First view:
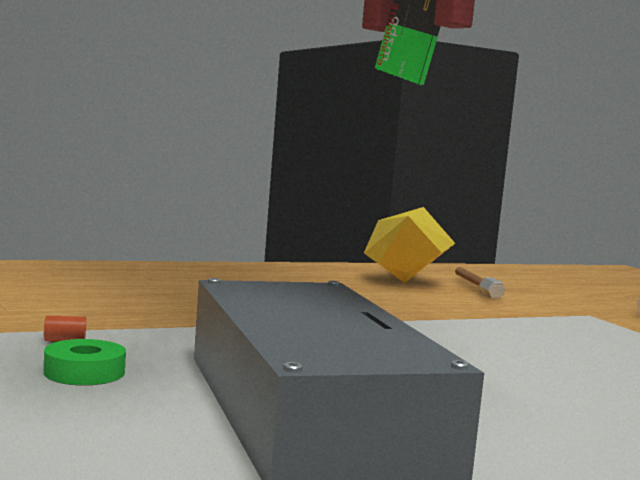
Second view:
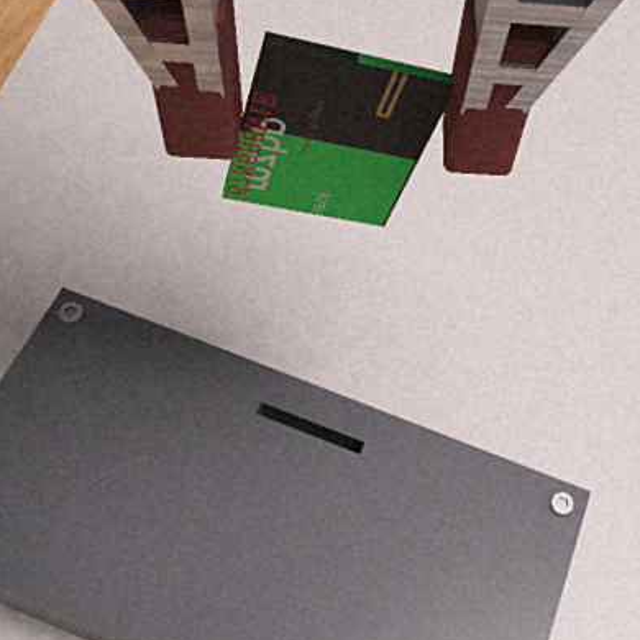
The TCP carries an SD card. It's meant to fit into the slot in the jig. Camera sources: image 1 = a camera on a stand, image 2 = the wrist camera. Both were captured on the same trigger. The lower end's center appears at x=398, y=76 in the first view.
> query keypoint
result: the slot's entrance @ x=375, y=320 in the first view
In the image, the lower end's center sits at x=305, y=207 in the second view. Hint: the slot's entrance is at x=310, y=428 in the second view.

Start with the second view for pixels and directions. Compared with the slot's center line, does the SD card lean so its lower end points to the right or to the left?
Left
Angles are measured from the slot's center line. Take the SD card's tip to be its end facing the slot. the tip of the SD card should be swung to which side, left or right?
right
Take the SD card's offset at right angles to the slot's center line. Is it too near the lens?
No
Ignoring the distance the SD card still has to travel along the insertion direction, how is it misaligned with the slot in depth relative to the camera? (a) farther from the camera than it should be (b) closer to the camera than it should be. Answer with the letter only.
a
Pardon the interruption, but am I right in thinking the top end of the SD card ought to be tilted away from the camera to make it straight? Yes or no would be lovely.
No
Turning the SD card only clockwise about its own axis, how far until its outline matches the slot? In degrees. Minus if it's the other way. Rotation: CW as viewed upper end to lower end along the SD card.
21
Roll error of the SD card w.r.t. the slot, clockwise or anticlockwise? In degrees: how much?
Anticlockwise, 21°
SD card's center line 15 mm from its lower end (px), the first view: x=410, y=33
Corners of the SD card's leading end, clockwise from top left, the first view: x=374, y=68, x=378, y=69, x=423, y=85, x=419, y=84
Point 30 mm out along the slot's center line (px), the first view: x=383, y=238
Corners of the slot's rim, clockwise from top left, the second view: x=261, y=401, x=365, y=442, x=359, y=454, x=255, y=413
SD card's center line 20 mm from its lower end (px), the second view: x=339, y=121
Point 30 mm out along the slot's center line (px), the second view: x=310, y=372
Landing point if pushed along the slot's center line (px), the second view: x=306, y=425
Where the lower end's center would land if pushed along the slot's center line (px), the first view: x=375, y=319
